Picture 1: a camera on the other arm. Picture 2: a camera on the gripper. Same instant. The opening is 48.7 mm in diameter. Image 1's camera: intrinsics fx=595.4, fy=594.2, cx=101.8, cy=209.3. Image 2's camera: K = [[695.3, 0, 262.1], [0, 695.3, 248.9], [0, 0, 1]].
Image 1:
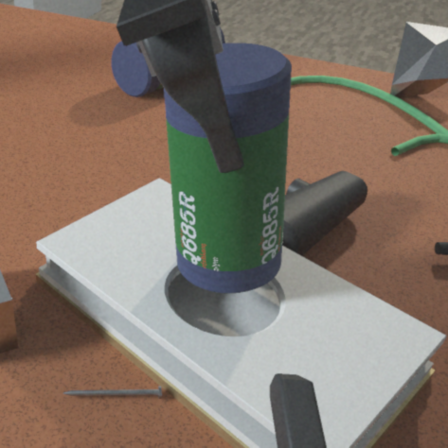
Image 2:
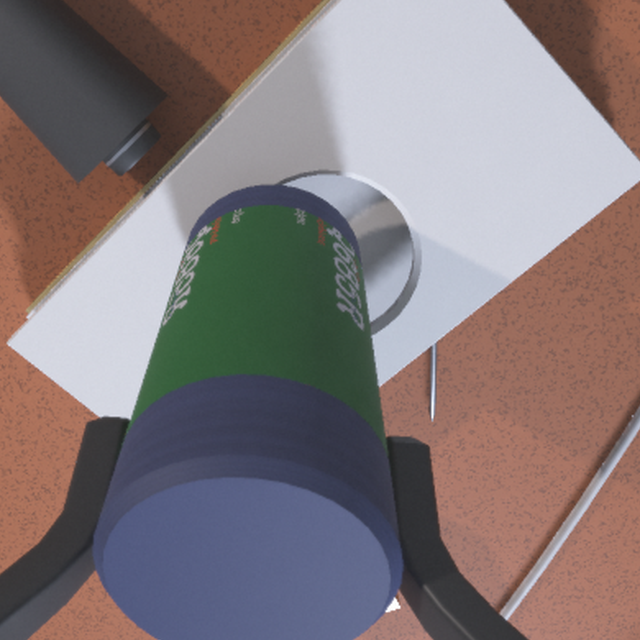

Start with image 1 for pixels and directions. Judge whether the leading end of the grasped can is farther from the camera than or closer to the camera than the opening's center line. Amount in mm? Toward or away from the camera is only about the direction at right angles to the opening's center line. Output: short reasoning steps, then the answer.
Image 1: leading end at (228, 261), opening at (224, 291)
Image 2: leading end at (272, 261), opening at (324, 263)
Let g be the gap along the axis, d the offset away from image 1's camera, and s the offset to the right in image 1
s ≈ -0.3 mm
In image 1 it looks 13.6 mm out along the axis: 0.74 g + 0.67 d = 13.6
In image 2 it looks -13.5 mm across the axis (right is positive): -0.94 d + 0.33 s = -13.5
Solving: g = 5.5 mm, d = 14.3 mm
Answer: 14.3 mm farther
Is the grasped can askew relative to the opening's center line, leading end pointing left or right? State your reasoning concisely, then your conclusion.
Leading end at (228, 261)
50 mm back along its center line: (226, 166)
If it were straight, that would be at (242, 166)
The difference has a component of 15.8 px left
At about 2.54 px/mm, that's 15.8 / 2.54 = 6.2 mm
Its back end leans asin(6.2 / 50) = 7° that way, so its leading end points right
Answer: right
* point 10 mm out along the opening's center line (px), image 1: (226, 274)
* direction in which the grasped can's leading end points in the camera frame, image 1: [0.13, 0.82, 0.56]
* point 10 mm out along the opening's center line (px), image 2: (326, 278)
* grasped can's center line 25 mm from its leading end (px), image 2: (268, 315)
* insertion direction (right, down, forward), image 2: [0.04, -0.37, 0.93]
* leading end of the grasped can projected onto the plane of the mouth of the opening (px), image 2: (273, 253)
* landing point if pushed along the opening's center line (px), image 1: (226, 270)
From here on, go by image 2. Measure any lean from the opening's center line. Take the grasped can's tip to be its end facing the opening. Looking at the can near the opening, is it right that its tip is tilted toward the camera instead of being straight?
Yes
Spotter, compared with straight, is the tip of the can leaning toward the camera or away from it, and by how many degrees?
Toward the camera, 7°
